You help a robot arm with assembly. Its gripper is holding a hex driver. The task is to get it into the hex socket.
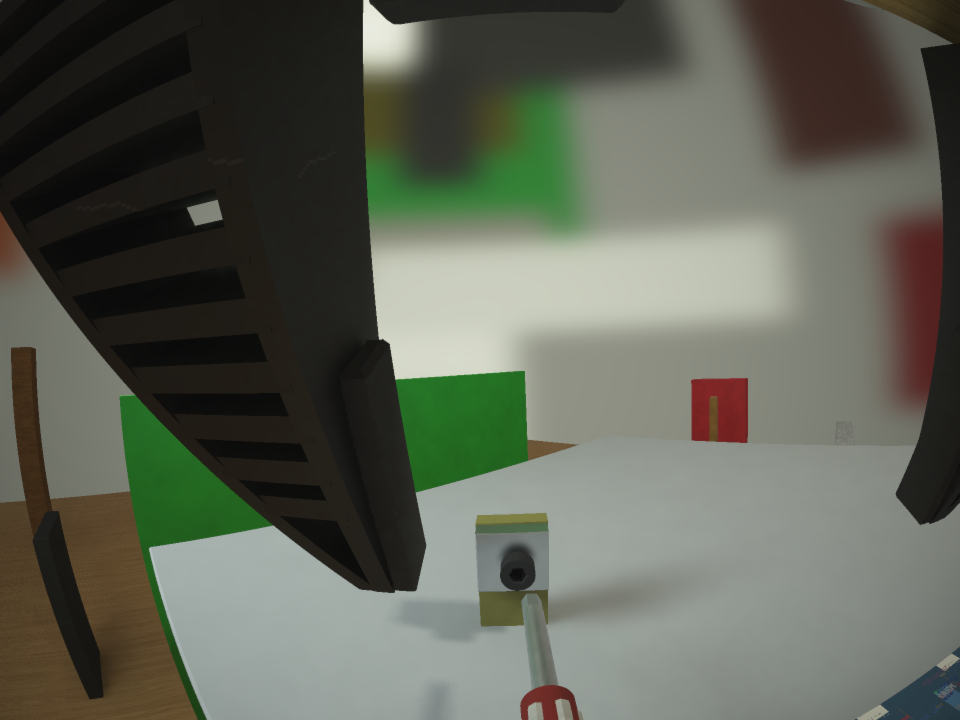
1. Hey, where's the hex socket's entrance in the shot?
[517, 575]
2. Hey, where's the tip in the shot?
[531, 600]
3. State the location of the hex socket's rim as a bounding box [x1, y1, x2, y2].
[509, 569, 525, 582]
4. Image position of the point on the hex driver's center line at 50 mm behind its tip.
[542, 673]
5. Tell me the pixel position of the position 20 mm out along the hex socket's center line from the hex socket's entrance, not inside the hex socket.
[518, 594]
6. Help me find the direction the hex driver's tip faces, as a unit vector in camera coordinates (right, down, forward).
[0.02, 0.00, 1.00]
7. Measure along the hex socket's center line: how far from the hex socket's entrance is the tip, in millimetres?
40 mm
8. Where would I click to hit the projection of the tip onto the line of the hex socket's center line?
[518, 617]
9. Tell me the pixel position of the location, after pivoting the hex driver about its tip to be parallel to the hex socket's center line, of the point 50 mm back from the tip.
[536, 674]
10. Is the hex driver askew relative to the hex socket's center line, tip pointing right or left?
Left
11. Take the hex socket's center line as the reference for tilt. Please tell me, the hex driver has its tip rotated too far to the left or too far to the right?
Too far to the left.
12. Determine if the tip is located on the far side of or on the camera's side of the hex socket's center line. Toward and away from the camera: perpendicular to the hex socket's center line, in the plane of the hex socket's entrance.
Camera's side
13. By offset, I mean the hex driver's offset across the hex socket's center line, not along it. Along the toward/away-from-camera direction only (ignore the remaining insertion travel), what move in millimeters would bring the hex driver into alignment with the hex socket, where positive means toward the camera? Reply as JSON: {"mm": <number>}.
{"mm": -8}
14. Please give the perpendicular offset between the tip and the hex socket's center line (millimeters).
10 mm
